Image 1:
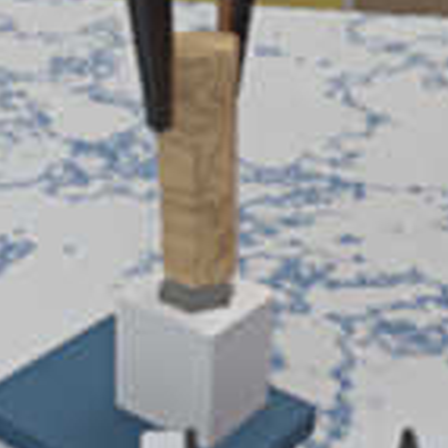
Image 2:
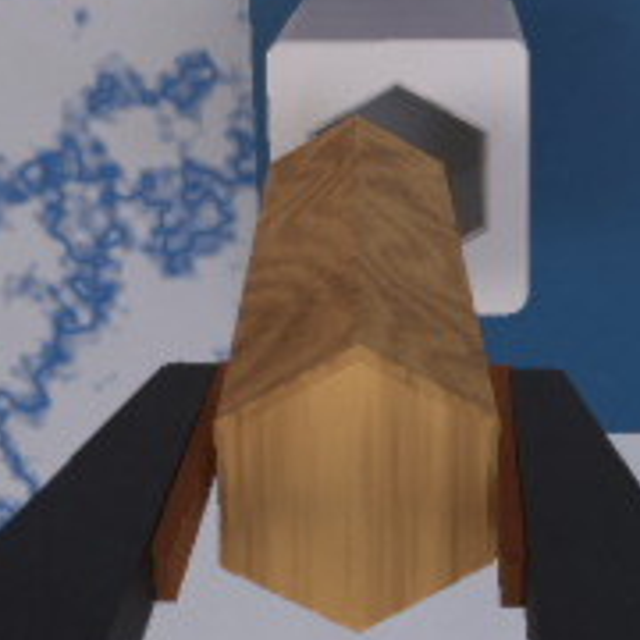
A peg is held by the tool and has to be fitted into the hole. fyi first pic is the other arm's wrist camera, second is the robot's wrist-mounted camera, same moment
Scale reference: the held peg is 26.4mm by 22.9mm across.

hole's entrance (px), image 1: [195, 291]
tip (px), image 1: [201, 268]
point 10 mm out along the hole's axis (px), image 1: [197, 264]
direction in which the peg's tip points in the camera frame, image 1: [0.04, 0.90, 0.43]
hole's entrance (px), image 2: [399, 181]
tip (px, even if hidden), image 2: [356, 209]
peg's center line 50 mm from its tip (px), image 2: [357, 365]
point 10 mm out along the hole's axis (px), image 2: [396, 202]
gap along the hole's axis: 5.3 mm
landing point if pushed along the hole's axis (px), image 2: [358, 197]
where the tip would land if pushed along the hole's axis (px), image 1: [200, 282]
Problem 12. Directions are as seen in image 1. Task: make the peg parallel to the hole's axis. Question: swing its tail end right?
yes
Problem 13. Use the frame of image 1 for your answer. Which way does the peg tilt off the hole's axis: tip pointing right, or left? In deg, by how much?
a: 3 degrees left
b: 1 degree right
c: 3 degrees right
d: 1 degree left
c
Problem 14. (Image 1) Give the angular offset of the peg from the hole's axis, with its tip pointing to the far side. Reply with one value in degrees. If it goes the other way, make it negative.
2
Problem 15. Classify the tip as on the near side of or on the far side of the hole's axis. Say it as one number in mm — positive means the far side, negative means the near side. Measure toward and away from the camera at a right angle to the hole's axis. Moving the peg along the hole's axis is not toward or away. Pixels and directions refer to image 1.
5.9
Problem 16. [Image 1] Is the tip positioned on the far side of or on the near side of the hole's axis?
far side
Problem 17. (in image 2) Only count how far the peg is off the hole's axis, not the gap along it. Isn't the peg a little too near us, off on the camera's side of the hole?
No
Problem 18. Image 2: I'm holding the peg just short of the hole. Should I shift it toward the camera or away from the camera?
I should shift it toward the camera.
